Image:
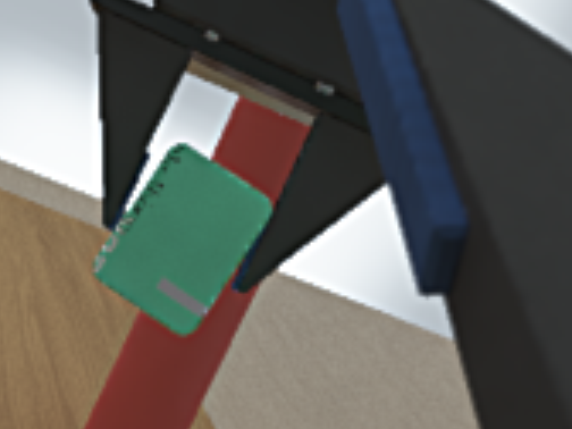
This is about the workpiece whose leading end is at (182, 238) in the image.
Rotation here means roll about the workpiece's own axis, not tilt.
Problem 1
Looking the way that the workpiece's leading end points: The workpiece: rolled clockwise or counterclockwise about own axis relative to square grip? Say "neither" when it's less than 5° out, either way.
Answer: Counterclockwise

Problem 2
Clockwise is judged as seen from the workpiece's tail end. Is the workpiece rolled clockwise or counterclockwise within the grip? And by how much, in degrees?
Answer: Counterclockwise, 8.3°
